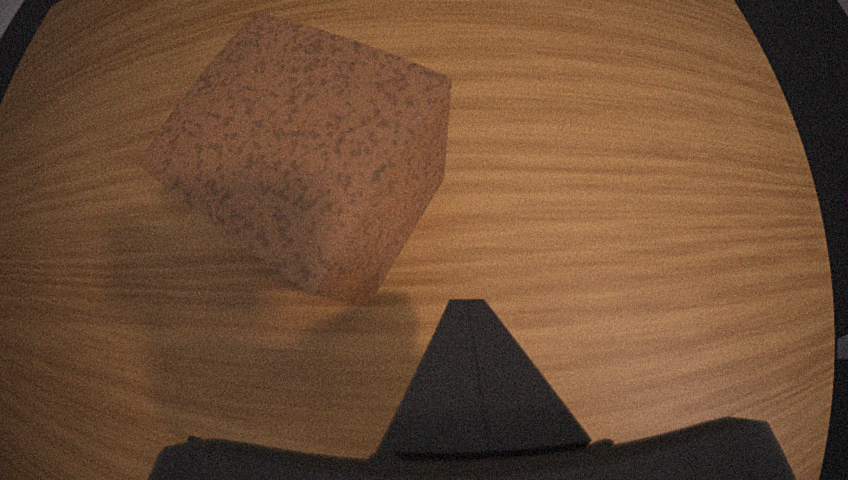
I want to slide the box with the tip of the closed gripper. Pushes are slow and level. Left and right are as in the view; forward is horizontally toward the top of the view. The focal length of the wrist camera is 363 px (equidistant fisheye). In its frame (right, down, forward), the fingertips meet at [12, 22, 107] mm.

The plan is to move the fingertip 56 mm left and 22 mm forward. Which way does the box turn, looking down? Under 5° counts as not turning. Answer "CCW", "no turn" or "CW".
CW

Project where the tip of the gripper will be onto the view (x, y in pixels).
[291, 243]

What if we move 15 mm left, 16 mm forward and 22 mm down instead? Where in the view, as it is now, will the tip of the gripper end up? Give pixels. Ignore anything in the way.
[418, 270]

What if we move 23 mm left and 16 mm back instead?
[390, 366]

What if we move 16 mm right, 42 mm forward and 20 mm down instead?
[498, 201]

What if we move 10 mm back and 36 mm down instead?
[457, 339]

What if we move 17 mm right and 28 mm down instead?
[501, 314]

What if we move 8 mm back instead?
[467, 338]
